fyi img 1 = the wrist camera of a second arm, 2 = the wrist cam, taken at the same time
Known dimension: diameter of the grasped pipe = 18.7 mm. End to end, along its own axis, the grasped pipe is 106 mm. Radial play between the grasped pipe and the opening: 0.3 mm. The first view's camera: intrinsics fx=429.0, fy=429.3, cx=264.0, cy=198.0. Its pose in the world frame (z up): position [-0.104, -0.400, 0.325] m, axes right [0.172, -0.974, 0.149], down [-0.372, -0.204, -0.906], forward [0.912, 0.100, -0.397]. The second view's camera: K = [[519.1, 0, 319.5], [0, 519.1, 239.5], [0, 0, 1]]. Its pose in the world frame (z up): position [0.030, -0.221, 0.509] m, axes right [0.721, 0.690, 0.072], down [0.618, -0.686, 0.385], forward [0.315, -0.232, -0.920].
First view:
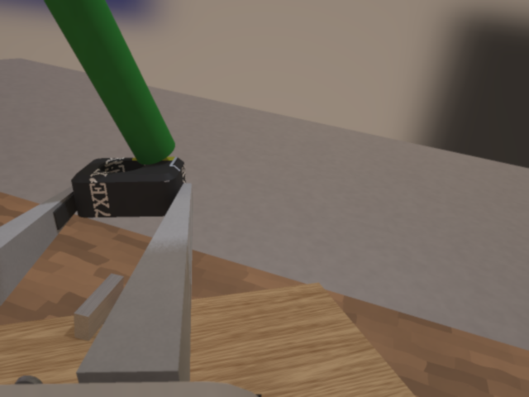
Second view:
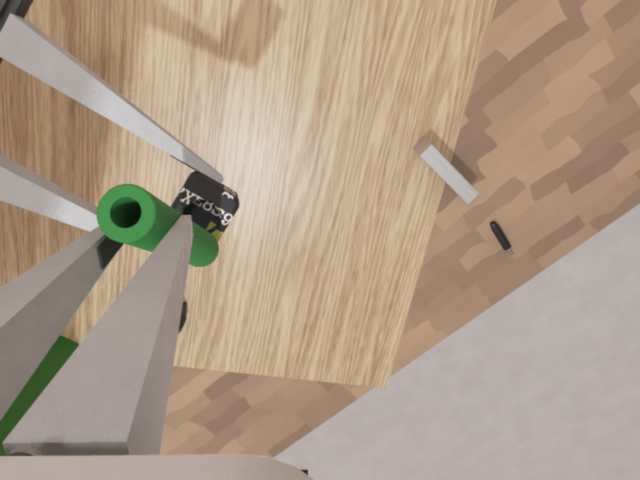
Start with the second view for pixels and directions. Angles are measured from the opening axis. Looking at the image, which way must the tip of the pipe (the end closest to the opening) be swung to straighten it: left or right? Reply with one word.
left

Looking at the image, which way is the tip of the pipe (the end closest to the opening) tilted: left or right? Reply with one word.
right
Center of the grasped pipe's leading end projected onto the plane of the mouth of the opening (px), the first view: (156,159)

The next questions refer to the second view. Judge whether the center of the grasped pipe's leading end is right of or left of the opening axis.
Left
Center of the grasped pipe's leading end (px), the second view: (200,248)
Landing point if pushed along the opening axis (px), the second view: (201,246)

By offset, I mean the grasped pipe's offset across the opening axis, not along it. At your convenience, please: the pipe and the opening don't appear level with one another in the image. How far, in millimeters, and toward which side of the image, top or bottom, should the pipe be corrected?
Toward the top, 15 mm

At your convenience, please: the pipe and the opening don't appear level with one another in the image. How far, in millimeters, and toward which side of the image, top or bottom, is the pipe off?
Toward the bottom, 15 mm
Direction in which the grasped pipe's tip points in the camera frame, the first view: [0.25, 0.71, 0.66]
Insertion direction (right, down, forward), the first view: [0.02, 0.93, 0.37]

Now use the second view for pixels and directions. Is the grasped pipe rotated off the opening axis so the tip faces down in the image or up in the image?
Down

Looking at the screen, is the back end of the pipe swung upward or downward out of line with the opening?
upward
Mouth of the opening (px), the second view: (201,218)
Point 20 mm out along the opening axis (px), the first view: (115,119)
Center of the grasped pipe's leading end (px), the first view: (155,151)
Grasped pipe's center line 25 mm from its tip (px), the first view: (130,103)
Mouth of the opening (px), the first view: (122,165)
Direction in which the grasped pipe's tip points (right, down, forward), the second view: [-0.01, 0.12, 0.99]

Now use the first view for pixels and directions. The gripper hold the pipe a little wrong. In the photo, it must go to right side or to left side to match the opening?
Left side

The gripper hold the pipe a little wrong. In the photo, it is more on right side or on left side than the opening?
Right side
